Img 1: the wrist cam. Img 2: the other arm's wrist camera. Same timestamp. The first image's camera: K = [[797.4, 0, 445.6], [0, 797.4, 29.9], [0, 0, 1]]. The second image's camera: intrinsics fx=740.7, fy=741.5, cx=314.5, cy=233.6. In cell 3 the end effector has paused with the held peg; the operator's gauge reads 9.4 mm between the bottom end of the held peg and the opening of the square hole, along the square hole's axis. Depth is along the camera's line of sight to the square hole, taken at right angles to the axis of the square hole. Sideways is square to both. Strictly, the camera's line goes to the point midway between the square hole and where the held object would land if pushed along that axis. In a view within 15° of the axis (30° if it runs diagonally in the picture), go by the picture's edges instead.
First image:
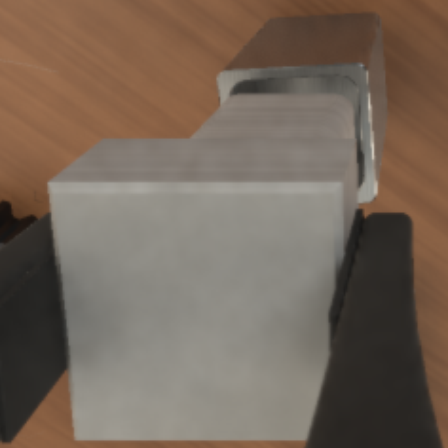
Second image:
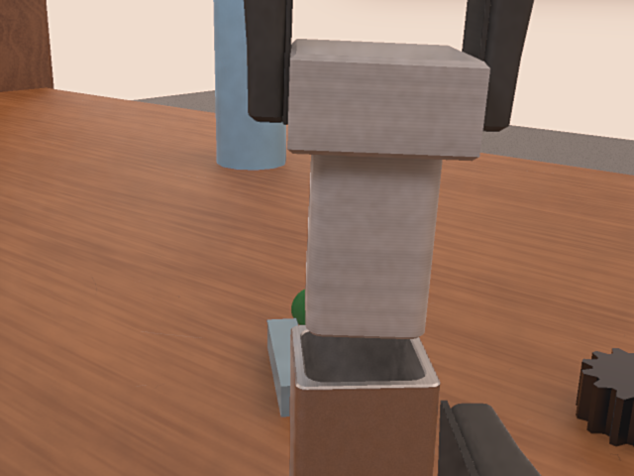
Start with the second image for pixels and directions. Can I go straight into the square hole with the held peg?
No. Roll the held peg 3° anticlockwise, as seen from its rear end. Then slide it straight in.
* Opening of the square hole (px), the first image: [298, 138]
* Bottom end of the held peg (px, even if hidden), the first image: [290, 155]
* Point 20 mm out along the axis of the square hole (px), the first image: [280, 179]
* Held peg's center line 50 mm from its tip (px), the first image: [215, 294]
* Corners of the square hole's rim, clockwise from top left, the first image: [228, 82], [355, 75], [365, 193], [241, 200]
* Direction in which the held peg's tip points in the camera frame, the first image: [0.00, -0.20, 0.98]
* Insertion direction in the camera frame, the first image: [-0.03, -0.22, 0.97]
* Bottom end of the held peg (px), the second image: [361, 313]
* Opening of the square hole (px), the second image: [360, 352]
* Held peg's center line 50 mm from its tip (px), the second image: [378, 81]
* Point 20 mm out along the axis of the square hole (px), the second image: [363, 267]
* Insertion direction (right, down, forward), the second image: [-0.02, 0.95, 0.31]
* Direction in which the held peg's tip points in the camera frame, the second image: [-0.05, 0.94, 0.33]
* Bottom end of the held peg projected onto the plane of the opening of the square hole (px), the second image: [360, 352]
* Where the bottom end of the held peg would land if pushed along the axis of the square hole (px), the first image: [298, 137]

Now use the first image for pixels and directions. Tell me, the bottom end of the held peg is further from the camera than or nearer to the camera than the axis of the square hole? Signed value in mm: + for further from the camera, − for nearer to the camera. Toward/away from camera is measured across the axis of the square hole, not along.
-0.2
